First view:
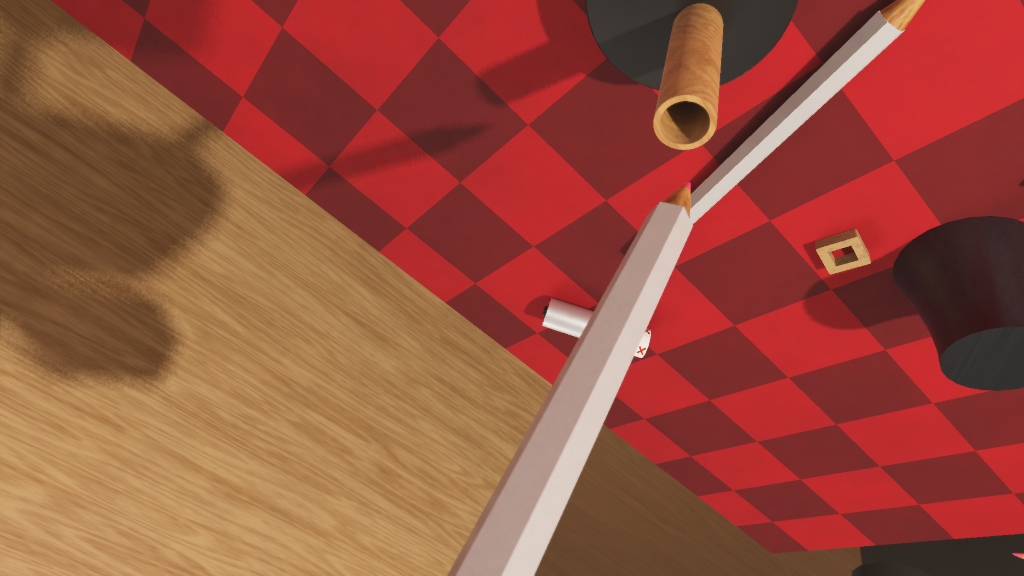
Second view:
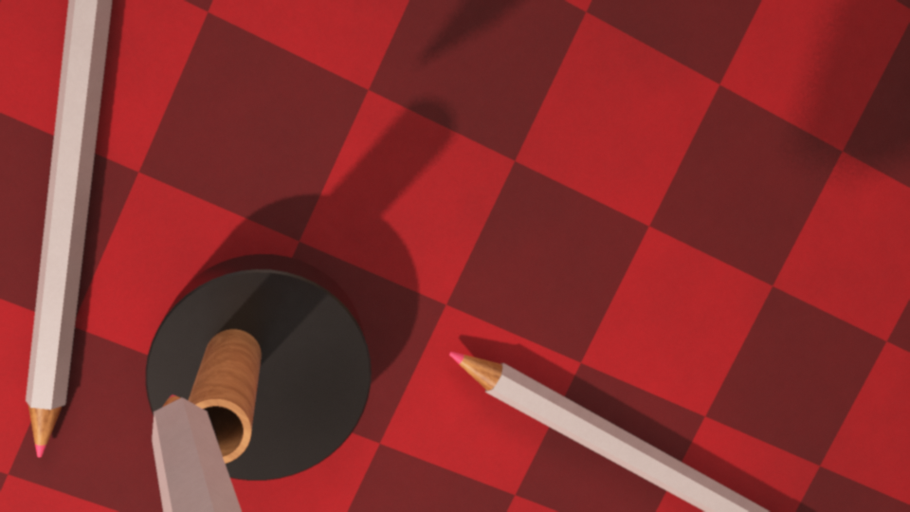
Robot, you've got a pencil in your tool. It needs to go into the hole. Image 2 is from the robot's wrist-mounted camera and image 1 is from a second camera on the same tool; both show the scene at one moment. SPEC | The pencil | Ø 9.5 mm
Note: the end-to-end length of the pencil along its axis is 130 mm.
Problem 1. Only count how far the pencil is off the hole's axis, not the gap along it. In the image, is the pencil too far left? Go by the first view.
No
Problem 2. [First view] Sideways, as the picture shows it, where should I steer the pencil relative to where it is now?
Further left
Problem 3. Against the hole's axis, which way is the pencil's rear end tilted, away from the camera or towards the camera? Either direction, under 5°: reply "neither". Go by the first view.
neither
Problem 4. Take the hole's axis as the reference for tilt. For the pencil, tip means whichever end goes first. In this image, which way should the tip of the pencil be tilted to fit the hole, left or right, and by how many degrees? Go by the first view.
Left, 11 degrees
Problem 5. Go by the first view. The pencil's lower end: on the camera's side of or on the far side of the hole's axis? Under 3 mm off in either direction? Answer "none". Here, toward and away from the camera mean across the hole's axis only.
far side
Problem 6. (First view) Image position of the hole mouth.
(684, 123)
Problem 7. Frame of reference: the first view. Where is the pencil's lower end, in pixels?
(688, 183)
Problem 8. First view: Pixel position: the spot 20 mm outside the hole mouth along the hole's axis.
(677, 178)
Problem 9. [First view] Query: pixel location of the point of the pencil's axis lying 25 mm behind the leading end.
(654, 250)
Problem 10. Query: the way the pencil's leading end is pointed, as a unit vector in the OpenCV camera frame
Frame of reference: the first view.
[0.45, -0.62, 0.64]
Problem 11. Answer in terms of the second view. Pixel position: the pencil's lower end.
(172, 397)
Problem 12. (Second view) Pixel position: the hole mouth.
(215, 432)
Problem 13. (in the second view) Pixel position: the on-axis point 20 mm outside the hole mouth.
(204, 477)
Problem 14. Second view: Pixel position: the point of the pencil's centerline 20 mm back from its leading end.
(182, 436)
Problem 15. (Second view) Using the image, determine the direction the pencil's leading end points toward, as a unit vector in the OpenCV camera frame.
[-0.37, -0.16, 0.91]
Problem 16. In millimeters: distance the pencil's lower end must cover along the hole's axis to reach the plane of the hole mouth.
6 mm
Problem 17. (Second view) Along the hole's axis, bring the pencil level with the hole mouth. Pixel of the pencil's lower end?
(177, 386)
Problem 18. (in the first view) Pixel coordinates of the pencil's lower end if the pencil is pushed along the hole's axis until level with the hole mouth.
(690, 167)
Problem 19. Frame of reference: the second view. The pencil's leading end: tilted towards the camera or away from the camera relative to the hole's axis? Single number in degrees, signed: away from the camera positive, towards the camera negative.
5
